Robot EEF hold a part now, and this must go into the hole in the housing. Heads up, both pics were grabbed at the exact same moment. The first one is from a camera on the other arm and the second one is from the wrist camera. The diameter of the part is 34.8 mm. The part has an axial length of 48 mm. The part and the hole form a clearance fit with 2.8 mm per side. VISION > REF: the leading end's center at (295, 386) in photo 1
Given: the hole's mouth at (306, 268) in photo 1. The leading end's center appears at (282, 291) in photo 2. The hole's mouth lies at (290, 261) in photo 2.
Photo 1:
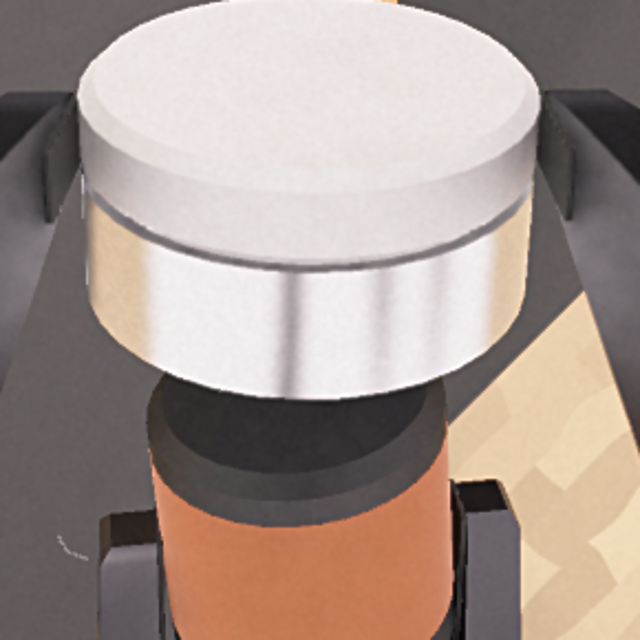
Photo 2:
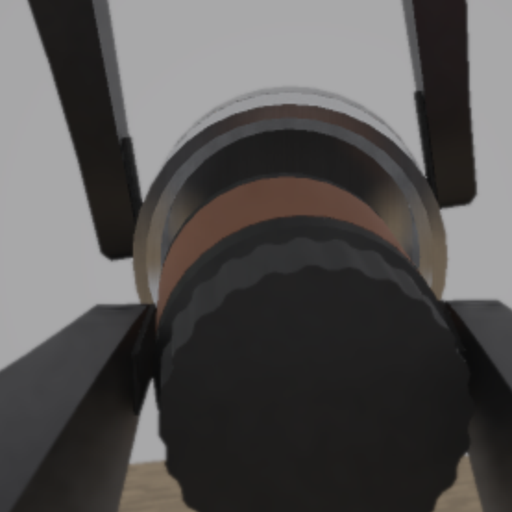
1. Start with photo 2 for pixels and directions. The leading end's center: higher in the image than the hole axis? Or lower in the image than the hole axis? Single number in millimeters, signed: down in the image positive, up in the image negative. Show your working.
Leading end at (282, 291), hole at (290, 261)
Gap along the axis ≈ 15.8 mm
Pushed straight in, it lands at (283, 263)
Its miss has a component of 1.4 px down in the image
Scale that way ≈ 6.32 px/mm
Offset = 1.4 / 6.32 = 0.2 mm
Answer: 0.2
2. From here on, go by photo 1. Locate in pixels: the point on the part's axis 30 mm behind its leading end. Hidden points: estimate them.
(312, 587)
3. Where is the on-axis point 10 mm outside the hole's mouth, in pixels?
(305, 344)
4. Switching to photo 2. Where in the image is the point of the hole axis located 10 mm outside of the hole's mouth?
(290, 279)
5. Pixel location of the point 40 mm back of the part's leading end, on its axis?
(310, 391)
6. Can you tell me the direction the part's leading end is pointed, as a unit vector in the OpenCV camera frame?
[-0.09, -0.24, 0.97]
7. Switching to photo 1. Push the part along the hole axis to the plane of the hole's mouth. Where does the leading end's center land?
(296, 267)
